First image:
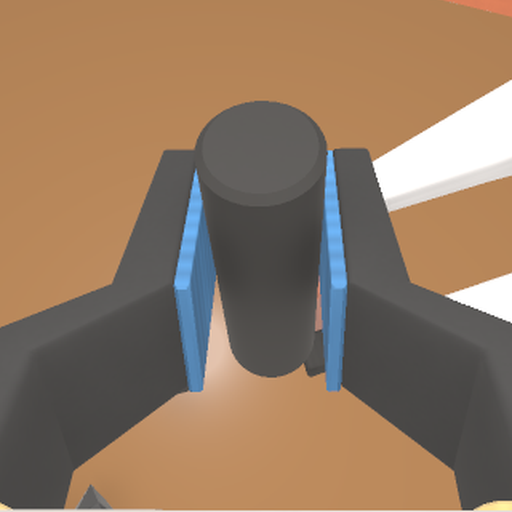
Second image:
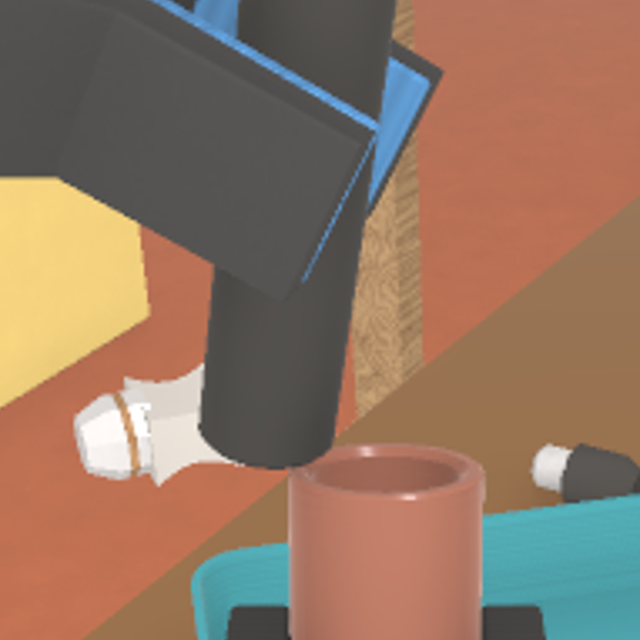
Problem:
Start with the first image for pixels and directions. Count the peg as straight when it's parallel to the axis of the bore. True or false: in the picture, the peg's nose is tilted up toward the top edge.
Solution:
False
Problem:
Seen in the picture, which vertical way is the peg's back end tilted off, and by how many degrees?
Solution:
Up, 12°
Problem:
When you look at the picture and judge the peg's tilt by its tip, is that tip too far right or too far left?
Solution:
The tip is too far left.
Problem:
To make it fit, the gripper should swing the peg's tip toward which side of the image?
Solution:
Right
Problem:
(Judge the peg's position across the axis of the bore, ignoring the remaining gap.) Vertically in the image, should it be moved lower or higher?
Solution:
Higher
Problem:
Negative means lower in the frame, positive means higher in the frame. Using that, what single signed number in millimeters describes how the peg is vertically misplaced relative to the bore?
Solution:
-15.3 mm
